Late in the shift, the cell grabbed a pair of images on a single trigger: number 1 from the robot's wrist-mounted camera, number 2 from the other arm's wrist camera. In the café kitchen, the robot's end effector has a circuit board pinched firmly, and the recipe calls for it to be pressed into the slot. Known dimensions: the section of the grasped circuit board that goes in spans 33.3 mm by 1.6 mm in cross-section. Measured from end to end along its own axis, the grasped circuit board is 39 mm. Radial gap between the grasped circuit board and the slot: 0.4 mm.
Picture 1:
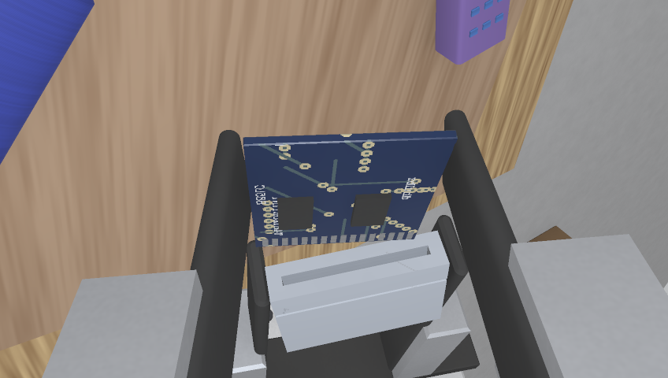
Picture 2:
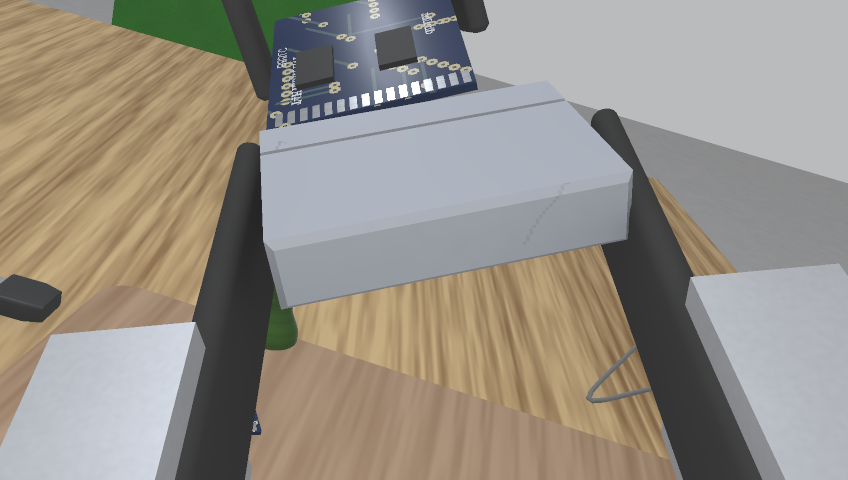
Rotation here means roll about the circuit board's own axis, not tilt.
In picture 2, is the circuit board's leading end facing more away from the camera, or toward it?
toward
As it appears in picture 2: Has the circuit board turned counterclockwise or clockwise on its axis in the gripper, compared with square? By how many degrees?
1.1° clockwise
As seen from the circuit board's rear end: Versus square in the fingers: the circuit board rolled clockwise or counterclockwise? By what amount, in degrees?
1.1° counterclockwise
